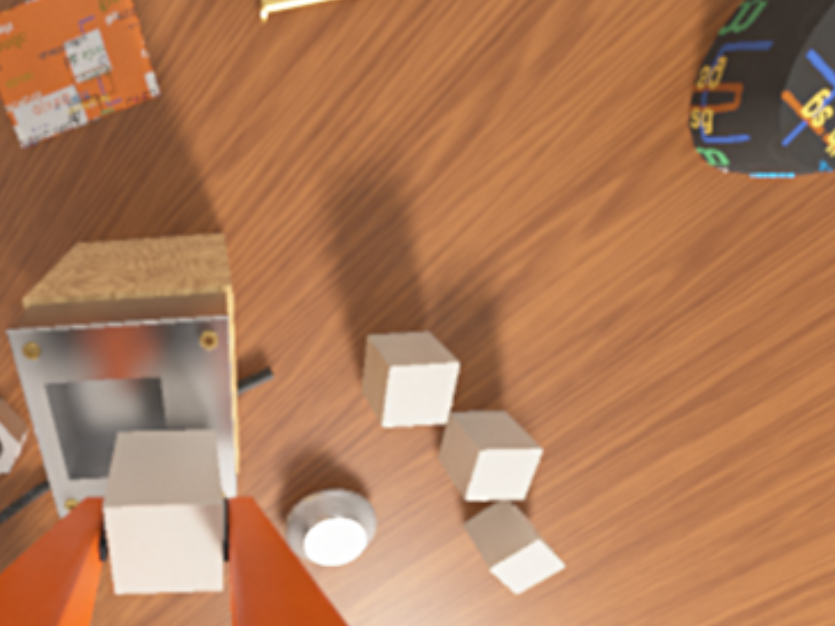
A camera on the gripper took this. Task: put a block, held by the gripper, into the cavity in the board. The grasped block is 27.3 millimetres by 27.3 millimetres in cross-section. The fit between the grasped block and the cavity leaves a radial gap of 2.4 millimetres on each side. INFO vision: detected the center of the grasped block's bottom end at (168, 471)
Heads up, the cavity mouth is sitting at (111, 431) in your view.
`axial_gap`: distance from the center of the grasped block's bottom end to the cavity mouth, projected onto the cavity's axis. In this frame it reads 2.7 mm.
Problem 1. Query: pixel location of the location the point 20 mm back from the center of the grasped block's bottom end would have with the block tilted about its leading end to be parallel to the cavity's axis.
(164, 513)
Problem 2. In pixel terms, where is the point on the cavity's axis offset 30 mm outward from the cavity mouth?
(93, 492)
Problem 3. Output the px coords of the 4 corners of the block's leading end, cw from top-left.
(118, 431), (215, 429), (214, 507), (126, 509)
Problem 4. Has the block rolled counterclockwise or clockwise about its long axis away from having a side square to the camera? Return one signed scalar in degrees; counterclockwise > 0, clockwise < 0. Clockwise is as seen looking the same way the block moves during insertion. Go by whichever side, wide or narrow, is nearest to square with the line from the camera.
4
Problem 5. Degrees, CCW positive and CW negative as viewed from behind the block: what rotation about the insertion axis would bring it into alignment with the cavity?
4°
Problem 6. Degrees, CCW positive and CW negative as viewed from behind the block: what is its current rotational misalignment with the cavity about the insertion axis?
-4°
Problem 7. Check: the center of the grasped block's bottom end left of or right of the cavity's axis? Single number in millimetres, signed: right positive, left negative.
18.4
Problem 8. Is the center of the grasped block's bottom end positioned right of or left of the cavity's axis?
right
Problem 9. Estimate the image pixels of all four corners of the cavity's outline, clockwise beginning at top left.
(43, 383), (160, 376), (172, 474), (68, 480)
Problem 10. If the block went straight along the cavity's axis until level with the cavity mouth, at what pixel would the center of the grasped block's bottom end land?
(169, 466)
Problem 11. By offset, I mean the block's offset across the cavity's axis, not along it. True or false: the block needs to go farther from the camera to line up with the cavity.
False
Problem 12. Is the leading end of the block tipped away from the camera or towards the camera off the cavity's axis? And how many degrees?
2° away
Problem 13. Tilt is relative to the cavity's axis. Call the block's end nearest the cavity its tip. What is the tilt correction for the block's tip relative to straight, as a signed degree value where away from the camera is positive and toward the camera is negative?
-2°
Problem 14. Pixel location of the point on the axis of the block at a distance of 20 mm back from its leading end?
(167, 511)
